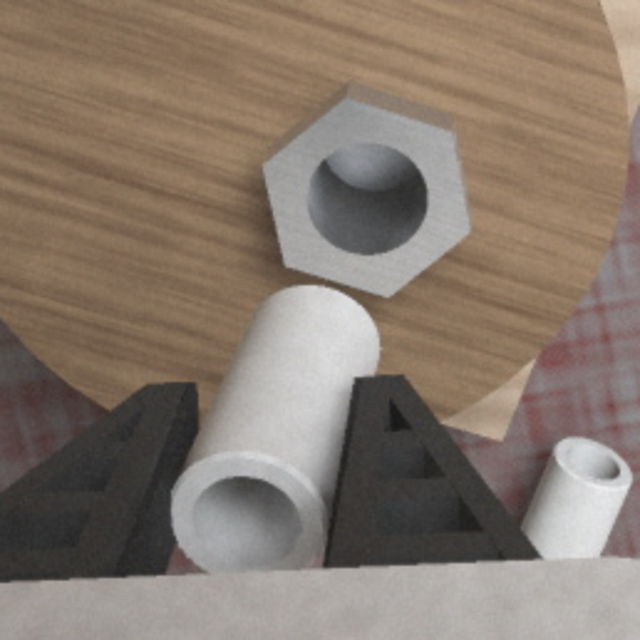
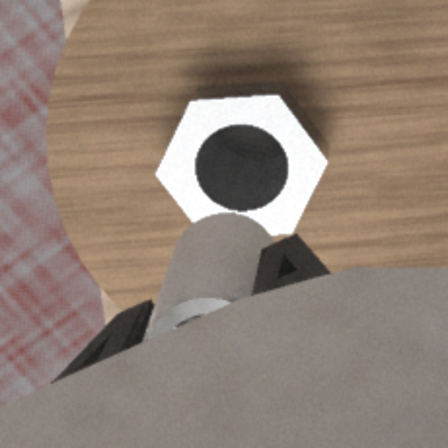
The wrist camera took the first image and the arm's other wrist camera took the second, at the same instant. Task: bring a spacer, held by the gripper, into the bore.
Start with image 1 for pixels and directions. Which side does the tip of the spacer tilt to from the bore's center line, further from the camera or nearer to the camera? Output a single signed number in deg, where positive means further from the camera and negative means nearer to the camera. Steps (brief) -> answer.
Tip at (313, 344)
20 mm back along its center line: (257, 494)
If it were straight, that would be at (287, 477)
The difference has a component of 23.1 px further from the camera
At about 12.04 px/mm, that's 23.1 / 12.04 = 1.9 mm
Its rear end leans asin(1.9 / 20) = 5° that way, so its tip points nearer to the camera
Final answer: -5
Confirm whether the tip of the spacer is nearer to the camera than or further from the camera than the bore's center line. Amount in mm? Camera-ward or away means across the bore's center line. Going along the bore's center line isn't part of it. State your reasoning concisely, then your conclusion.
Image 1: tip at (313, 344), bore at (367, 199)
Image 2: tip at (225, 262), bore at (241, 168)
Let g be the gap along the axis, d the offset away from image 1's camera, and s the offset to the right in image 1
s ≈ -2.8 mm
In image 1 it looks 12.9 mm out along the axis: 0.39 g + 0.92 d + 0.02 s = 12.9
In image 2 it looks 10.3 mm out along the axis: 0.41 g - 0.76 d + 0.5 s = 10.3
Solving: g = 30.6 mm, d = 1.1 mm
Final answer: further, 1.1 mm
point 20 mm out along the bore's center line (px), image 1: (355, 283)
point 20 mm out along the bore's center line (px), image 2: (219, 235)
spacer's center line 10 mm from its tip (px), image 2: (218, 298)
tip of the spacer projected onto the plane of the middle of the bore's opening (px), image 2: (259, 155)
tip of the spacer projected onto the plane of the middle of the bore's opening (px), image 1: (340, 205)
